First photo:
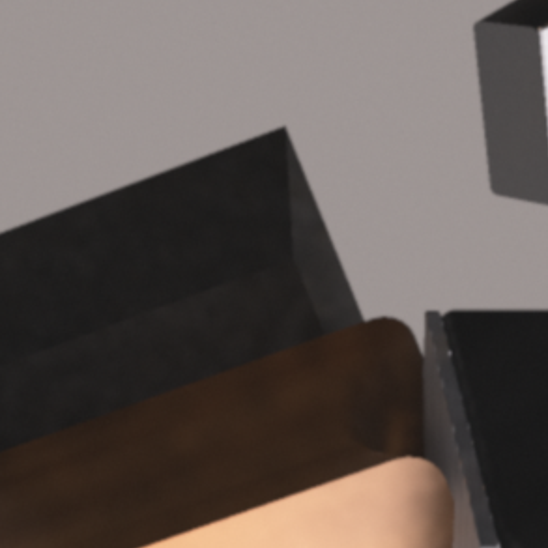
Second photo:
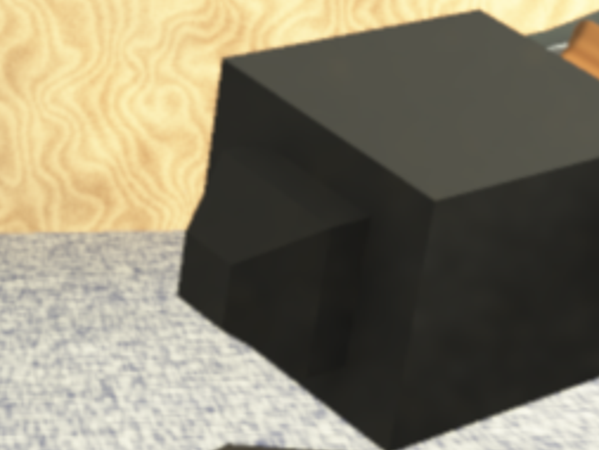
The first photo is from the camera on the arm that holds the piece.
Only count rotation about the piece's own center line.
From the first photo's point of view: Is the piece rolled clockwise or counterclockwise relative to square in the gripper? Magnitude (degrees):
counterclockwise, 22°
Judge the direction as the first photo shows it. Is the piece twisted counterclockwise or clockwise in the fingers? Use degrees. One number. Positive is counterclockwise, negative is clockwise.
+22
